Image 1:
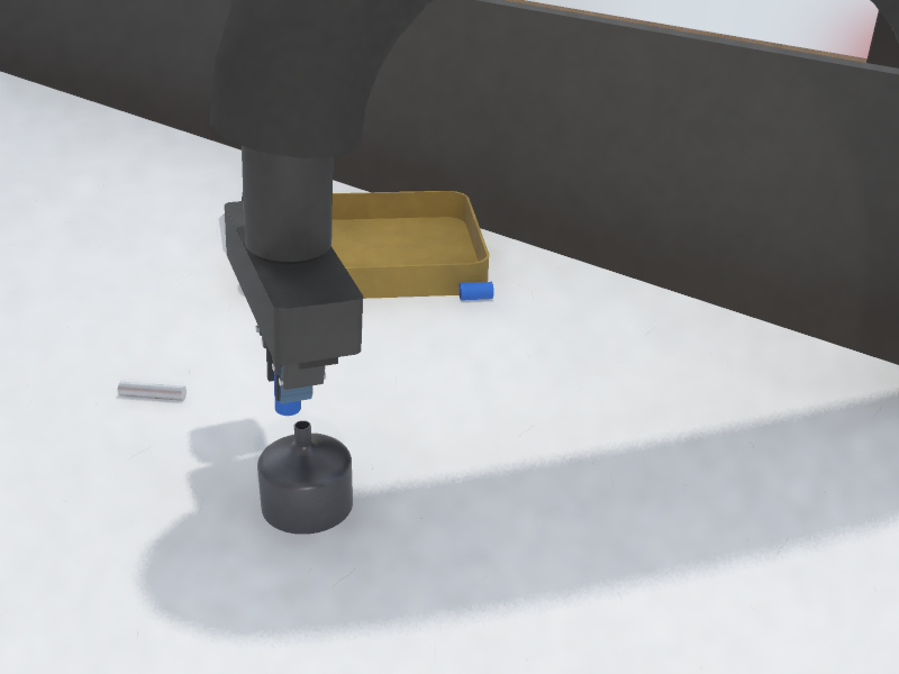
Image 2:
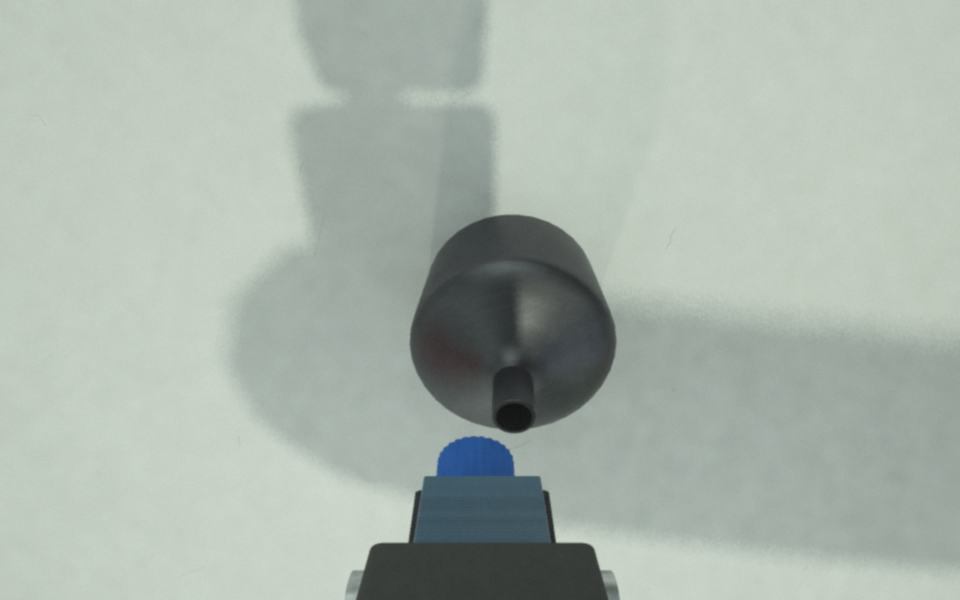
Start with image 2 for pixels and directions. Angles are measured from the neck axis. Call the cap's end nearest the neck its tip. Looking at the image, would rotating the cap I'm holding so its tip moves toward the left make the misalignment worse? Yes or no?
Yes
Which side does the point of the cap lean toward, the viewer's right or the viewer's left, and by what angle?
The viewer's left, 2°
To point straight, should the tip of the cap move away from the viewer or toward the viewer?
away
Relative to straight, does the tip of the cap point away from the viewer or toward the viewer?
toward
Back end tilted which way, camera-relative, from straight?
Away from the camera.
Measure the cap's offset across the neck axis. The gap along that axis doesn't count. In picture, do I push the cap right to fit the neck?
Yes
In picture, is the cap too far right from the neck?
No
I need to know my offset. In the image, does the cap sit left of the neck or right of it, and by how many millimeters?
Left of it, 7.9 mm
